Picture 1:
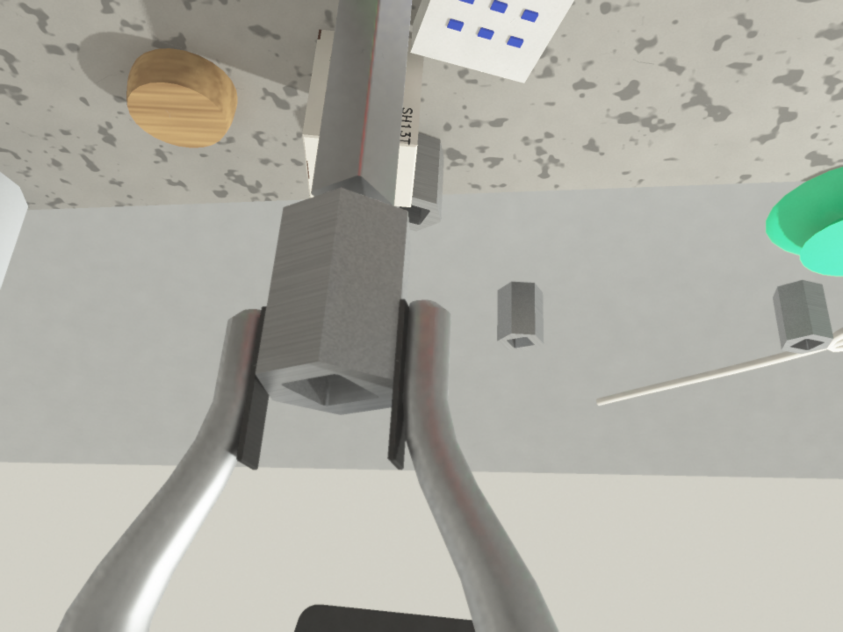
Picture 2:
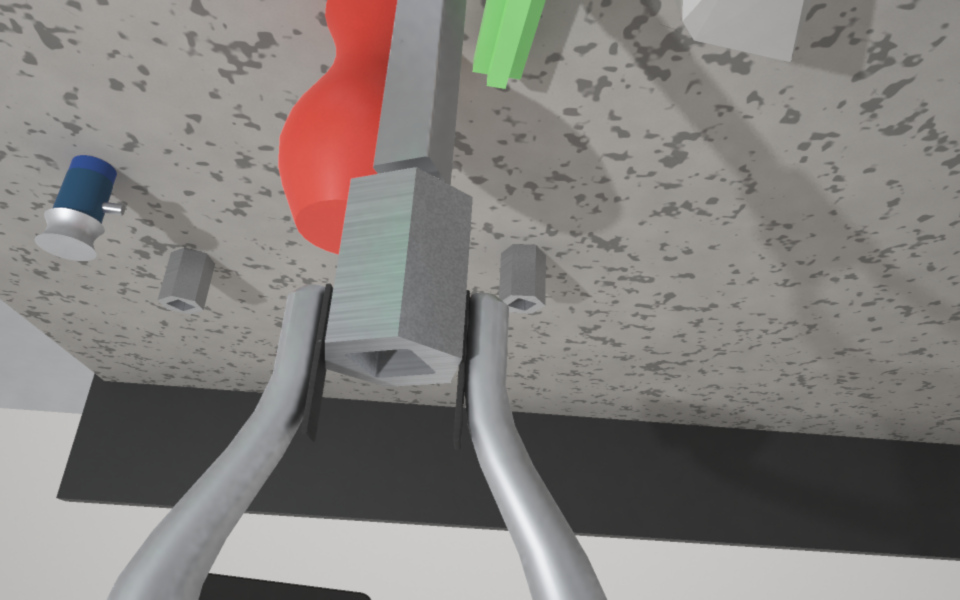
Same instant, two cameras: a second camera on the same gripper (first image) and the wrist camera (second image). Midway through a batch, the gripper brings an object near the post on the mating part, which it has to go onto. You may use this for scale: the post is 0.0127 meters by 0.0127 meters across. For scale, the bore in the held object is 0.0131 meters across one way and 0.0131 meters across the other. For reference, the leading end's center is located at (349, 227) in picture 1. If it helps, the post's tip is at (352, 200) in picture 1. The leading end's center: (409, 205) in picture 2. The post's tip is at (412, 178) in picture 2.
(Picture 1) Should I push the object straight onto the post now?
Yes. It's lined up and straight, so slide it straight on.

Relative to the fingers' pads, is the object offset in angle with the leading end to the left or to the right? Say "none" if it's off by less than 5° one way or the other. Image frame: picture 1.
none
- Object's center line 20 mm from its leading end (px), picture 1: (339, 317)
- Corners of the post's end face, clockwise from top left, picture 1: (308, 192), (359, 174), (396, 207), (346, 223)
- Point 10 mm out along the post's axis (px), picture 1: (348, 242)
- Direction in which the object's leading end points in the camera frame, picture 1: [0.06, -0.90, 0.43]
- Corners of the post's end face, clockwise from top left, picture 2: (371, 165), (428, 155), (451, 191), (397, 199)
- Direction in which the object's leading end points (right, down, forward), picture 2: [0.05, -0.90, 0.43]
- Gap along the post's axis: 6.6 mm
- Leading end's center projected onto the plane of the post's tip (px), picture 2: (412, 178)
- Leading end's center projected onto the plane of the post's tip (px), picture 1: (352, 200)
